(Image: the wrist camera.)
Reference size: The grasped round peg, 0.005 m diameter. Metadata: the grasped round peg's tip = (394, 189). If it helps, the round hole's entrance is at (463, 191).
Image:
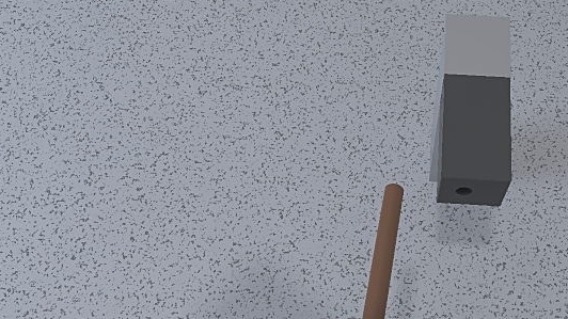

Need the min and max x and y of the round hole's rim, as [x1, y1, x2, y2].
[455, 187, 472, 195]
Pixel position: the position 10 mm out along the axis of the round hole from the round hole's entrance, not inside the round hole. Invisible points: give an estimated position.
(463, 219)
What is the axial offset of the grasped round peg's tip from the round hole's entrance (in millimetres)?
16
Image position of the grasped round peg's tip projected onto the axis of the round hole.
(462, 237)
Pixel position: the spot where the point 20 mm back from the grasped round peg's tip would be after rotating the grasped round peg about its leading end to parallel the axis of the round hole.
(389, 262)
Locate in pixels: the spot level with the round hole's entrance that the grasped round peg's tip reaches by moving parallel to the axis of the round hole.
(398, 135)
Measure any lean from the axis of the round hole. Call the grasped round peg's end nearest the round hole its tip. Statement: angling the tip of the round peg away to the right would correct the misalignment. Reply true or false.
false
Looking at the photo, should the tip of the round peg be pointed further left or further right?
It should be pointed further left.
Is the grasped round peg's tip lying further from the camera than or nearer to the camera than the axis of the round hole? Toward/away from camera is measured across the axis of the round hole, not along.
Nearer
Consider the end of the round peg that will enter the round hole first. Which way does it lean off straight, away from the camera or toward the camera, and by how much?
Away from the camera, 11°
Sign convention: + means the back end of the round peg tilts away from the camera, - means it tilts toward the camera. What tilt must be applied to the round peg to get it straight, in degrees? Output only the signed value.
+11
